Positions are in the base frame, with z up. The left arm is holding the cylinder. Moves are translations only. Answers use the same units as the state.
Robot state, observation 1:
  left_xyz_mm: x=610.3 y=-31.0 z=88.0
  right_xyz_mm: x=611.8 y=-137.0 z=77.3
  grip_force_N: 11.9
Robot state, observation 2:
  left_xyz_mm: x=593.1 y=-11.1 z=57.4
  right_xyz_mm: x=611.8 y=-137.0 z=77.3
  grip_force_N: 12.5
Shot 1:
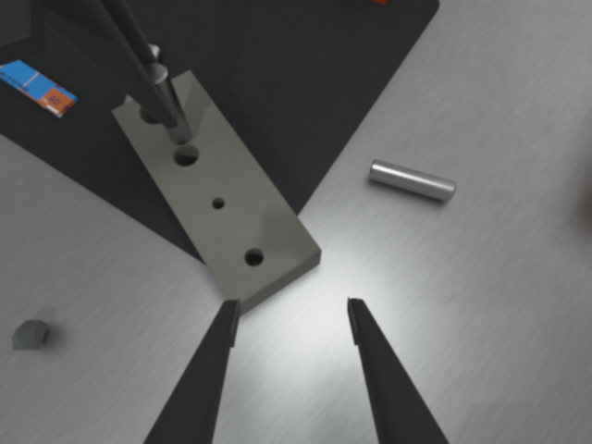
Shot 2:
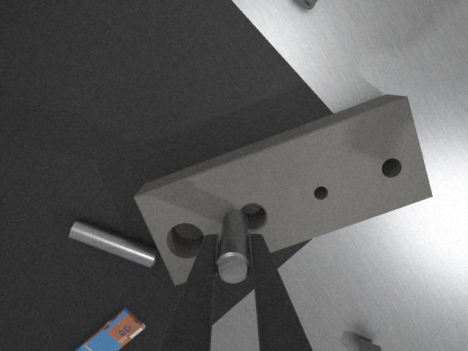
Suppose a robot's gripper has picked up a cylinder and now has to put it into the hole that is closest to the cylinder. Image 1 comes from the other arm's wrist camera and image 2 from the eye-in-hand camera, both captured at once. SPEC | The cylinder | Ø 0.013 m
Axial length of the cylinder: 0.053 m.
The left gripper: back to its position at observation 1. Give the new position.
x=610.3 y=-31.0 z=88.0
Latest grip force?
12.5 N
